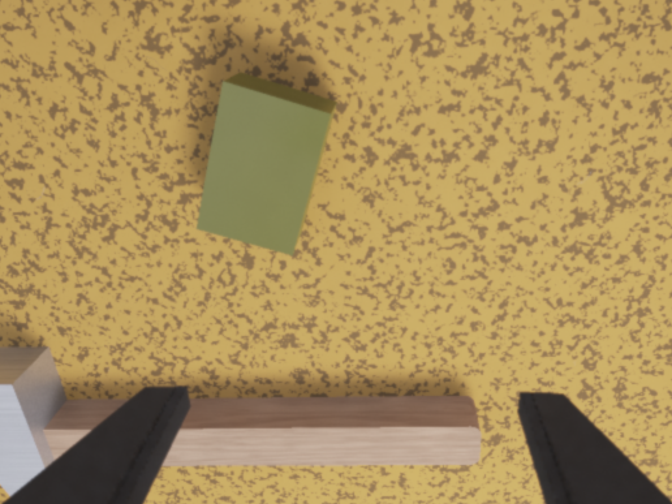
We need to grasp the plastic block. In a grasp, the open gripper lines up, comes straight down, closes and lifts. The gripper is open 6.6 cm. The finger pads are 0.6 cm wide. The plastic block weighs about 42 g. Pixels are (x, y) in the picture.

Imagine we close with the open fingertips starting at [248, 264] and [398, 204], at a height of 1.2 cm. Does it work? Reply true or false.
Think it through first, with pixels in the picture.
Way in: clear.
The fingers overlap it by 1.0 cm from their tips.
They meet a corner or a slope.
That's too steep for friction to hold.
Answer: false
